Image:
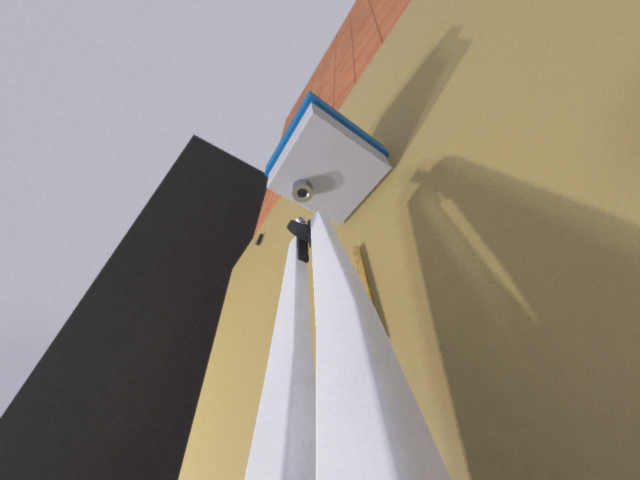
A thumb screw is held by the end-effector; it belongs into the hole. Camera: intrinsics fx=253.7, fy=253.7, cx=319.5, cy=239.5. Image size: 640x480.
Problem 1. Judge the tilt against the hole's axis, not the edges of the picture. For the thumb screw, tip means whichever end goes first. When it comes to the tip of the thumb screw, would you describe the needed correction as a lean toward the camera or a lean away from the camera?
Toward
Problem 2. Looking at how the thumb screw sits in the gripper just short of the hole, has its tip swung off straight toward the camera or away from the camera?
Its tip has swung 16.2° away from the camera.
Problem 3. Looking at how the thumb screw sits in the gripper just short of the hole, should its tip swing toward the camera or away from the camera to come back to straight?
Its tip should swing 16.2° toward the camera.
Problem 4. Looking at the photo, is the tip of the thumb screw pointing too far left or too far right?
It's pointing too far left.
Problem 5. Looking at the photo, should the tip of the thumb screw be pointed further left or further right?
It should be pointed further right.
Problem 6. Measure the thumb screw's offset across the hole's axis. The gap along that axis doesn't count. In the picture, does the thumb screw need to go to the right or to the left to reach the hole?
It needs to go to the right.
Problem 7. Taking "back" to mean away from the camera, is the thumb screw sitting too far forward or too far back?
too far forward
